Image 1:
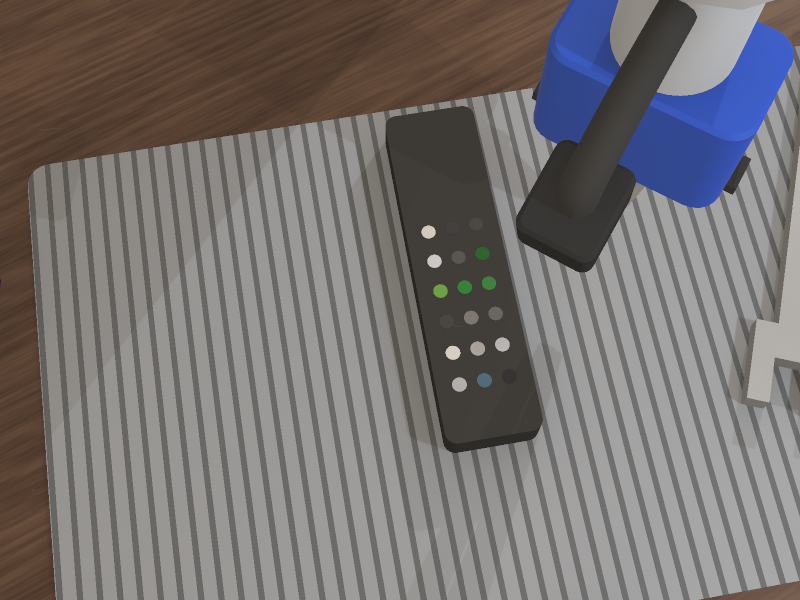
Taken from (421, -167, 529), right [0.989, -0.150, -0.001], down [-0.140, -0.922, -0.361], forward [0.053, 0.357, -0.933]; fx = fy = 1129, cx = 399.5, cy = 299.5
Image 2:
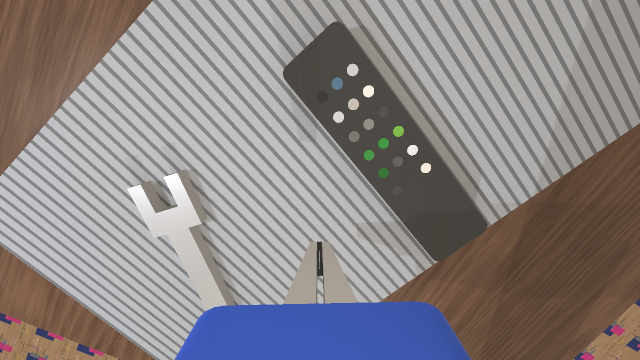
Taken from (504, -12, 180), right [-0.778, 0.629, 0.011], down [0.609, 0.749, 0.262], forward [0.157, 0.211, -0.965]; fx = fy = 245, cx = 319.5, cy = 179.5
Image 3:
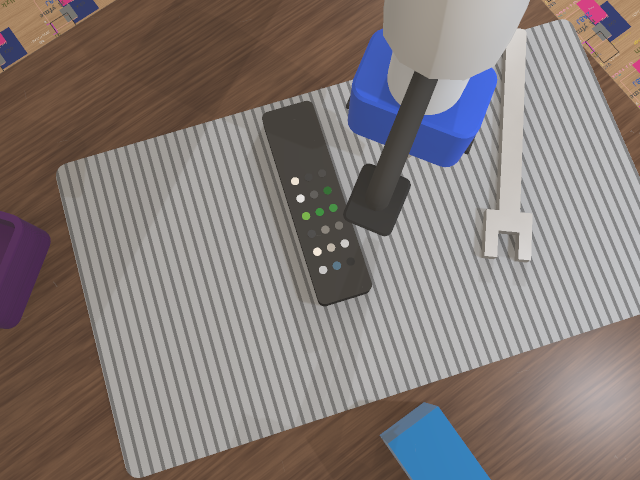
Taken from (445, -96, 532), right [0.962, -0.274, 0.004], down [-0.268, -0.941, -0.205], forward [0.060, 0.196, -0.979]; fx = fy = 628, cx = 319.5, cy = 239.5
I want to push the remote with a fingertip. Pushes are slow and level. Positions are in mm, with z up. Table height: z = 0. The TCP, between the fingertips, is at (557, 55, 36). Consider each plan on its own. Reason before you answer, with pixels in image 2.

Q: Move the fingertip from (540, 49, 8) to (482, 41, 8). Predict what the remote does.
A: Center of mass: (390, 154)
Path: (332, 210) to (390, 153)
The line of the push goes through the center of mass.
That leaves almost no lever to turn it.
Answer: It slides along with almost no turn.

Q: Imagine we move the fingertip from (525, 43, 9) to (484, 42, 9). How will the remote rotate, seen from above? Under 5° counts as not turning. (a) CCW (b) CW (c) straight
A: Center of mass: (390, 154)
Path: (343, 192) to (388, 156)
The line of the push goes through the center of mass.
That leaves almost no lever to turn it.
Answer: c
